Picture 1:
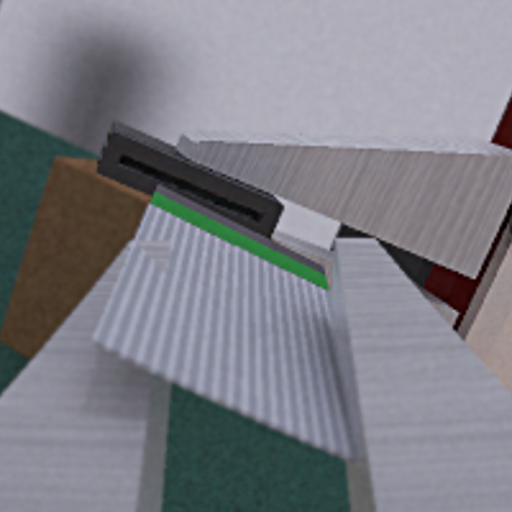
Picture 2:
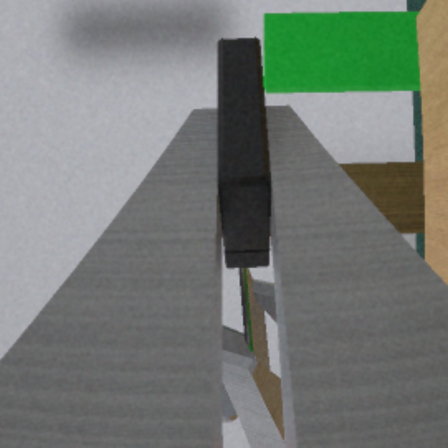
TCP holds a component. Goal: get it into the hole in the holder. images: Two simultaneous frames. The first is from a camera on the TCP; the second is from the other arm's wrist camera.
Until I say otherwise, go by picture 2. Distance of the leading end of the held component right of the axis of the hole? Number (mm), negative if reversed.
-1.5
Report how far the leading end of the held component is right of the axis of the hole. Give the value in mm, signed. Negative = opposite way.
-1.5
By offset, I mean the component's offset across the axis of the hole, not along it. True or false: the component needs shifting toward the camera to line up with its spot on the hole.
False
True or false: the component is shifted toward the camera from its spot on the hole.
True
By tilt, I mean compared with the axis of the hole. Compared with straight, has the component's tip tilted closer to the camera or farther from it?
Closer to the camera.
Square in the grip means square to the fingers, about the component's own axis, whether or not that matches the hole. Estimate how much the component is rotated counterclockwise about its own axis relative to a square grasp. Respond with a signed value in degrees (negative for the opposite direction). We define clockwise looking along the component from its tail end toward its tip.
-28
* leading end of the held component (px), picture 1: (240, 227)
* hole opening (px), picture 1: (191, 189)
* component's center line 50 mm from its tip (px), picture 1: (235, 395)
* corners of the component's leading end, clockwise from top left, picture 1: (161, 185), (320, 264), (318, 268), (159, 189)
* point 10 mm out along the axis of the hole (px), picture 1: (196, 199)
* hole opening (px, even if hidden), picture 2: (244, 192)
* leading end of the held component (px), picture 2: (241, 288)
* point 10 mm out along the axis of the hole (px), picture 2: (245, 222)
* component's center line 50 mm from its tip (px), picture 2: (266, 346)
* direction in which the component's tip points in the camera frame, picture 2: [-0.16, -0.65, -0.74]
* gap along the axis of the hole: 31.0 mm
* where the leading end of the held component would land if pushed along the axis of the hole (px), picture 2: (237, 210)
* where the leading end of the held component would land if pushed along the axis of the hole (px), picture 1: (216, 190)
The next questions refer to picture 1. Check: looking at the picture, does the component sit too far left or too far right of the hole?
Too far right
